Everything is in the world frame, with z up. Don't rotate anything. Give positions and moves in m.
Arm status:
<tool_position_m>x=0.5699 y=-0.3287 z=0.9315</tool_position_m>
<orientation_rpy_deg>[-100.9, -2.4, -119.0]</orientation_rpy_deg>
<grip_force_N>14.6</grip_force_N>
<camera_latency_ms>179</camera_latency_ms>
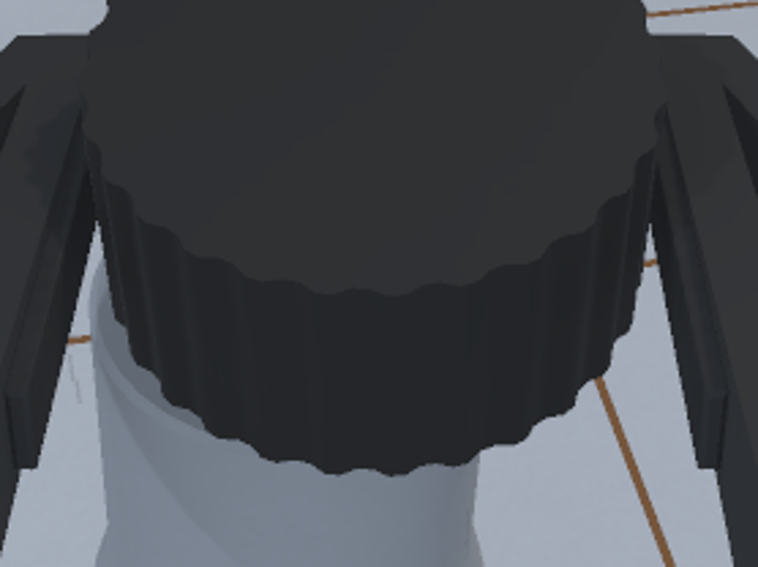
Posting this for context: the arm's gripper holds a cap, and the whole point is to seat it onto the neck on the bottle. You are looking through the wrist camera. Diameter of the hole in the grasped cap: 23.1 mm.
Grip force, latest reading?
14.6 N
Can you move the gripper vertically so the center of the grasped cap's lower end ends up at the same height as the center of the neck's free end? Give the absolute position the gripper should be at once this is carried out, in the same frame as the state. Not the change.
x=0.5699 y=-0.3287 z=0.9268
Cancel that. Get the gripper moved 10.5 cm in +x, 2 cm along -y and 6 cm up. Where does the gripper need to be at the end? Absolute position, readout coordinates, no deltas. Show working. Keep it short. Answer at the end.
Now at x=0.5699 y=-0.3287 z=0.9315
Move by x=0.1050 y=-0.0200 z=0.0600
x: 0.5699 + 0.1050 = 0.6749
y: -0.3287 - 0.0200 = -0.3487
z: 0.9315 + 0.0600 = 0.9915
Answer: x=0.6749 y=-0.3487 z=0.9915
